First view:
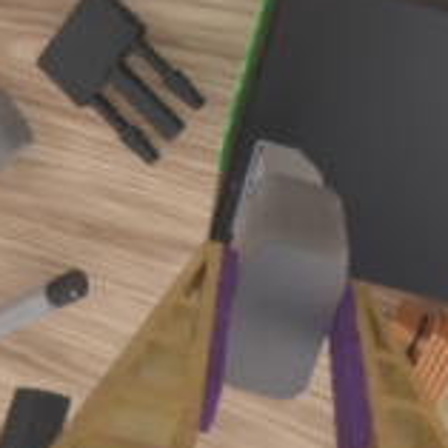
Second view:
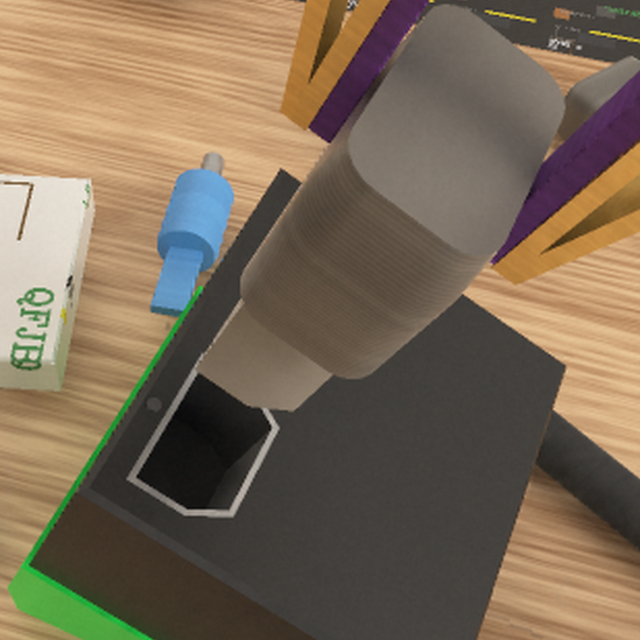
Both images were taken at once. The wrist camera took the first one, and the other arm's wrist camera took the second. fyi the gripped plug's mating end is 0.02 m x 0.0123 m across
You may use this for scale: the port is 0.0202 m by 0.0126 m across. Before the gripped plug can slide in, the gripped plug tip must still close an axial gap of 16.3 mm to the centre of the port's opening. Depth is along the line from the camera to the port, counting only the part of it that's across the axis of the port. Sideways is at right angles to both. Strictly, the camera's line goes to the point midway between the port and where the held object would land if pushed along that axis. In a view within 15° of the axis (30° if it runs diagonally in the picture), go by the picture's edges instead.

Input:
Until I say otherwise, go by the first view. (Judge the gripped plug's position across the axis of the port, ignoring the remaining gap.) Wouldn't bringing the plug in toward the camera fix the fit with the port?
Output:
No
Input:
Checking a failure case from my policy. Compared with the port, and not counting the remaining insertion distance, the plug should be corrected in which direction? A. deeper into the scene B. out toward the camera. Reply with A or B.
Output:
A
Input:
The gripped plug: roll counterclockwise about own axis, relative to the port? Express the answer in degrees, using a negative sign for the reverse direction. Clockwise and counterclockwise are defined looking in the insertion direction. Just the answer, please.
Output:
-2
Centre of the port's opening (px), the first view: (276, 194)
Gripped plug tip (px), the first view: (279, 197)
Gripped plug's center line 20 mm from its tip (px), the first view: (278, 253)
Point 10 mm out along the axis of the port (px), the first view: (276, 217)
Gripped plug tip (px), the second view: (275, 340)
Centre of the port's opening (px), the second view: (211, 442)
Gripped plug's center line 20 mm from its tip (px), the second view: (354, 248)
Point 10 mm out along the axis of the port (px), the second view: (239, 413)
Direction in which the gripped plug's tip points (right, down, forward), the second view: [-0.35, 0.34, 0.87]
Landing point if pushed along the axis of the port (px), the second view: (227, 395)
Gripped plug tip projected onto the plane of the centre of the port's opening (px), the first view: (279, 161)
